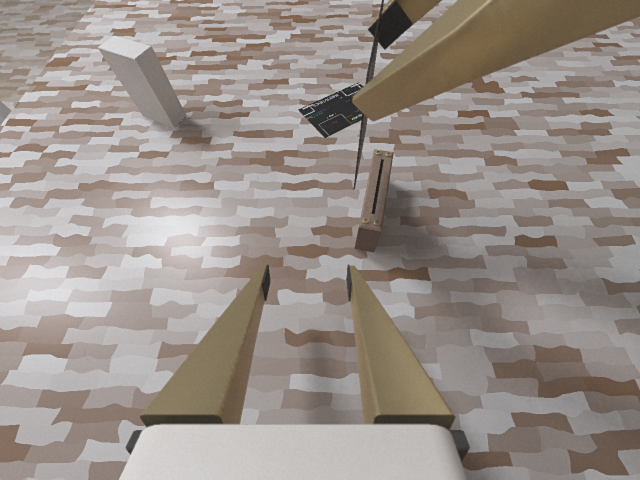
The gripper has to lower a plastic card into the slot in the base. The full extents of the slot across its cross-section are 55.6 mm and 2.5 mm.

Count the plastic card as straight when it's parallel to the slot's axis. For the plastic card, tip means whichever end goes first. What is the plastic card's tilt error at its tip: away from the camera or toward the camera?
The tip is off by 6° away from the camera.

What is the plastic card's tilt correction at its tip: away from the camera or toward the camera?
The tip needs 6° toward the camera.

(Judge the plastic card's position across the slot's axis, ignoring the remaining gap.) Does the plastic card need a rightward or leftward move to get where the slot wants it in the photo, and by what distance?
Rightward, 17.2 mm

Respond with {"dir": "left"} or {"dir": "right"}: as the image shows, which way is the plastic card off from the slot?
{"dir": "left"}

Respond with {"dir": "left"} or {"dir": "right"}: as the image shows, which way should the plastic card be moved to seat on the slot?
{"dir": "right"}
